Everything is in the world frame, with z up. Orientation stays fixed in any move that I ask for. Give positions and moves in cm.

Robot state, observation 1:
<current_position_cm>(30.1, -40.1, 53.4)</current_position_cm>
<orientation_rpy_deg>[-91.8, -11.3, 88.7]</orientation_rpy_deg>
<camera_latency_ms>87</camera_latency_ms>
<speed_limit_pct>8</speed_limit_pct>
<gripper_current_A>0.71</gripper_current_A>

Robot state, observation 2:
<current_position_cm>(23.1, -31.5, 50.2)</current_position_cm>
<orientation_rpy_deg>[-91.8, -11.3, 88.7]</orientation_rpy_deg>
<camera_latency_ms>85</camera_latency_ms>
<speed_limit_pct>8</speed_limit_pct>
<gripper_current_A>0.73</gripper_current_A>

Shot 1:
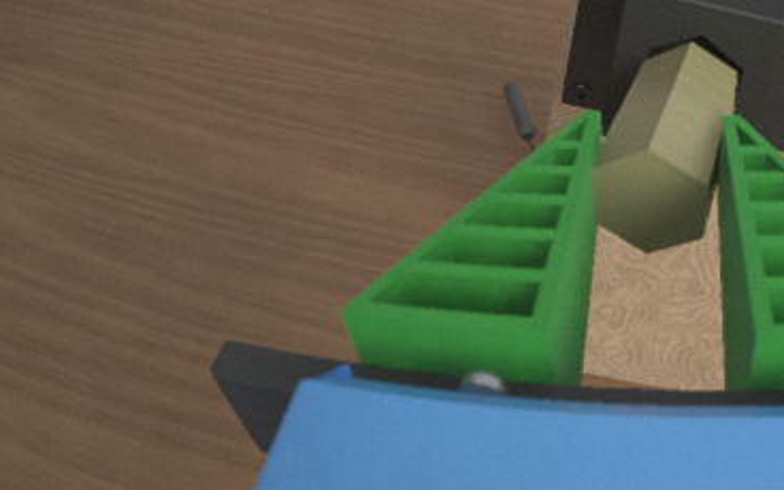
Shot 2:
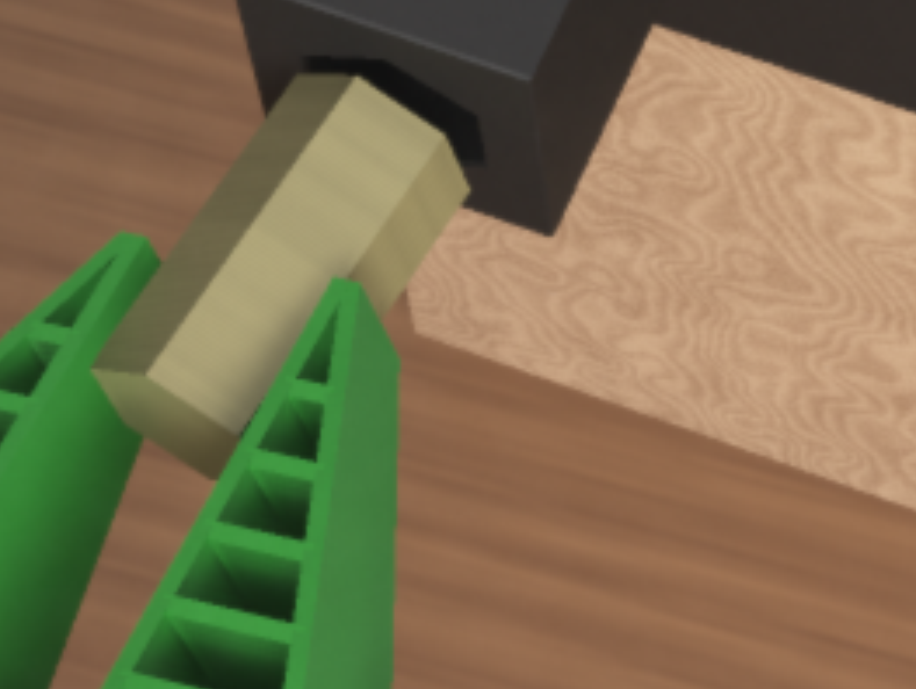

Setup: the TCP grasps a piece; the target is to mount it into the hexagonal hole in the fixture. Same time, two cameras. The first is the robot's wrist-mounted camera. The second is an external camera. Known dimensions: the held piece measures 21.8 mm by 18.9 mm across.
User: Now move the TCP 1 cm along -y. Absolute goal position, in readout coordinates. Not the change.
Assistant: (23.1, -32.5, 50.2)
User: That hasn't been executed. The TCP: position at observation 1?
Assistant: (30.1, -40.1, 53.4)
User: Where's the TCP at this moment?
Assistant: (23.1, -31.5, 50.2)
